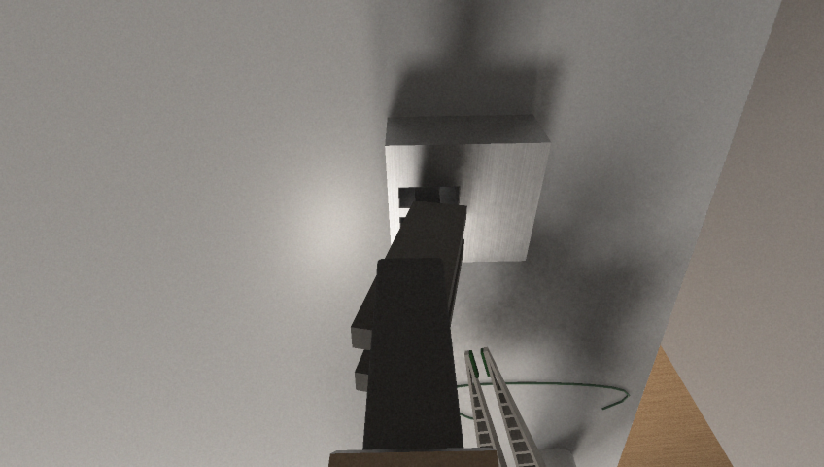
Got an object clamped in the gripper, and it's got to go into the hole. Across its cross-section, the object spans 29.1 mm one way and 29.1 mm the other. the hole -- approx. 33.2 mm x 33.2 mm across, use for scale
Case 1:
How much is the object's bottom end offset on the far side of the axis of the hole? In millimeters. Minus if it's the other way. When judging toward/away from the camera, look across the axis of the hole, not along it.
1.9
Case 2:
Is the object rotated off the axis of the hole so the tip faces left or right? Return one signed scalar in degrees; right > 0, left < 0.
11
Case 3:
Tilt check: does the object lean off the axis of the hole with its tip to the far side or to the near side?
far side
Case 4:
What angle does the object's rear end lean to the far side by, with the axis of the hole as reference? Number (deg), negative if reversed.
-11
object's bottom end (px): [438, 227]
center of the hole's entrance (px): [428, 212]
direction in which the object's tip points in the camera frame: [0.20, -0.47, 0.86]
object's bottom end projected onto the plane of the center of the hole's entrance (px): [437, 214]
